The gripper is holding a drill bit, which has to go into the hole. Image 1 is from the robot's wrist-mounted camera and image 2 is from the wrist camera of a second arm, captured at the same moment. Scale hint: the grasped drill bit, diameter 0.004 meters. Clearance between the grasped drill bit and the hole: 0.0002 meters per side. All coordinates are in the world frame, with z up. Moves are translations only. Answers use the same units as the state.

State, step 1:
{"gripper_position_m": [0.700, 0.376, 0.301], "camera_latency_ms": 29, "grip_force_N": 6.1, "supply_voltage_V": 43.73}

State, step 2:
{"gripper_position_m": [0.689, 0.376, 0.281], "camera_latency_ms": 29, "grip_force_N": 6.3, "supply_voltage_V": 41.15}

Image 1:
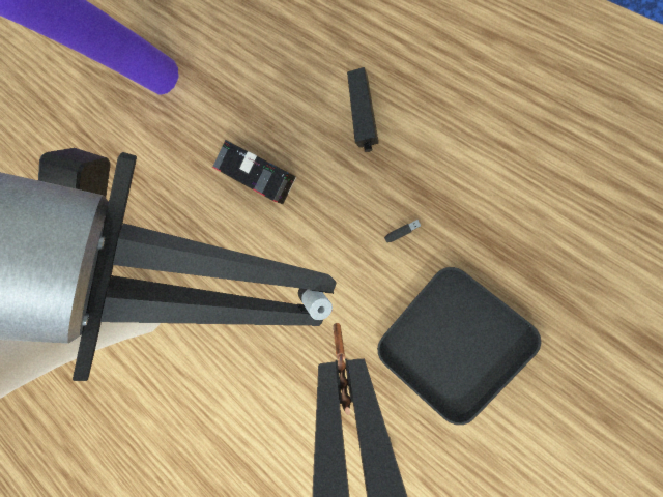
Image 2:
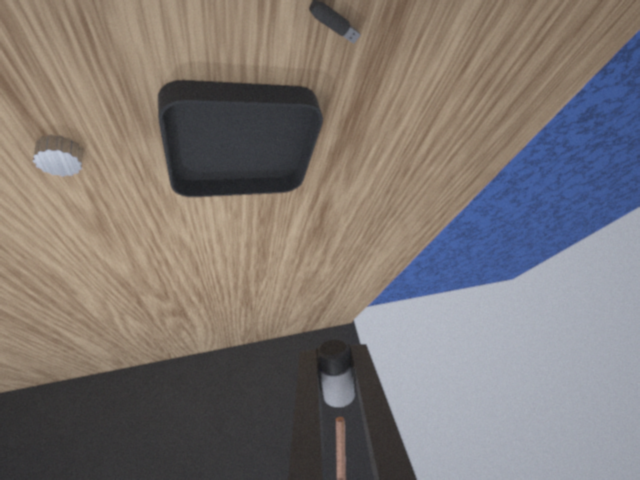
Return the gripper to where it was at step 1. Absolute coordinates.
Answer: [0.700, 0.376, 0.301]
